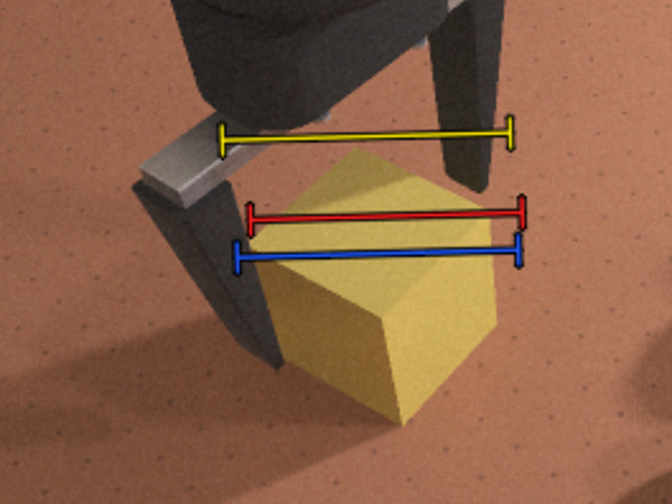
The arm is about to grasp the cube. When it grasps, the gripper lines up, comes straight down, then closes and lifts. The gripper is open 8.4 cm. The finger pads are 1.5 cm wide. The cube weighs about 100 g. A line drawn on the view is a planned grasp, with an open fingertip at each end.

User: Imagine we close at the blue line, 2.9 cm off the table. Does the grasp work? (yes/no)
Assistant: yes
